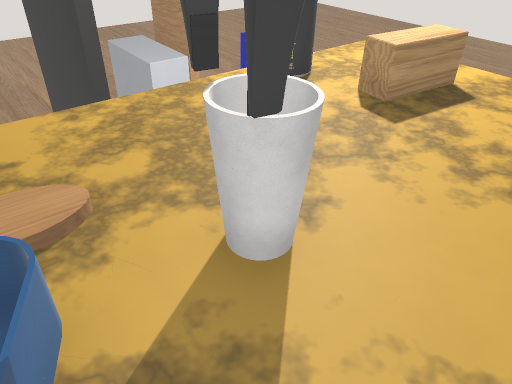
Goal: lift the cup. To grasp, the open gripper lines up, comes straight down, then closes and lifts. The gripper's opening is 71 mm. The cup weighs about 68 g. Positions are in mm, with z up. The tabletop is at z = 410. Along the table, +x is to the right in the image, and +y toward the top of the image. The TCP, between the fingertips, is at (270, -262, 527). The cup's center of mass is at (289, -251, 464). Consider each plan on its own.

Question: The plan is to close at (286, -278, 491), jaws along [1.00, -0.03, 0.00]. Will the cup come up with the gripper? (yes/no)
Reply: no

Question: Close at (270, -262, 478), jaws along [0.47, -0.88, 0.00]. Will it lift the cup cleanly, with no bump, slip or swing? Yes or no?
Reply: Yes

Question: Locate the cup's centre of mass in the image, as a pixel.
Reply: (261, 175)
